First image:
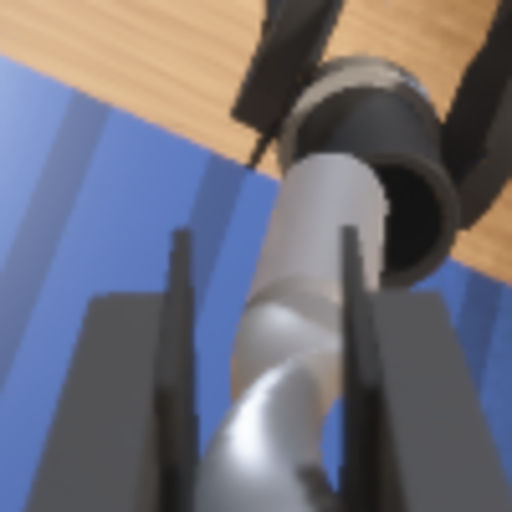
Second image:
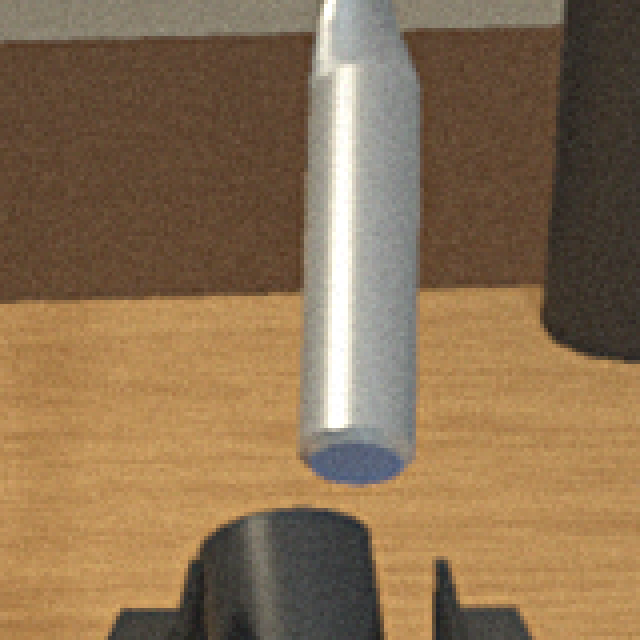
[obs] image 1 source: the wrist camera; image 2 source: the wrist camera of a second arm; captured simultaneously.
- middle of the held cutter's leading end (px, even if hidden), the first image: (331, 204)
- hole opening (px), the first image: (385, 223)
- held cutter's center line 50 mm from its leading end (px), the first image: (282, 459)
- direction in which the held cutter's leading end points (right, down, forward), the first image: [0.05, -0.43, 0.90]
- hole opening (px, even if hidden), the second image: (283, 541)
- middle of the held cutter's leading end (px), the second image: (356, 464)
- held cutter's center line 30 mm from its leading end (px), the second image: (364, 117)
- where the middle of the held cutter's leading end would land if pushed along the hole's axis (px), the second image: (365, 526)
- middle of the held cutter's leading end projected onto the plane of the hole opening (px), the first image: (326, 184)
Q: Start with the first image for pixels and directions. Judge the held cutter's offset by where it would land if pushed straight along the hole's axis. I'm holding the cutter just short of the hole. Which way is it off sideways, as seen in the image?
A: Left.
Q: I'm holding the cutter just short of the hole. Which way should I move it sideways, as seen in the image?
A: Right.
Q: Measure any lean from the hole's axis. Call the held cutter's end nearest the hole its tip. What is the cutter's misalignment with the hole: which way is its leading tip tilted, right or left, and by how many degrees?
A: Right, 6.9 degrees
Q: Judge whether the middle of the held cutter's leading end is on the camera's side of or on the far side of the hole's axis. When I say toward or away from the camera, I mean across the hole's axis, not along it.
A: camera's side
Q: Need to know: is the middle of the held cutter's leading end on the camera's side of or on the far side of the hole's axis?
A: camera's side
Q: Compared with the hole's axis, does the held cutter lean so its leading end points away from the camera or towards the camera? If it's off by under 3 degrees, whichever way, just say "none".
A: away
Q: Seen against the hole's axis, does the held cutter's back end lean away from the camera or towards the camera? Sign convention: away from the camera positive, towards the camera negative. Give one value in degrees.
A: -5.5
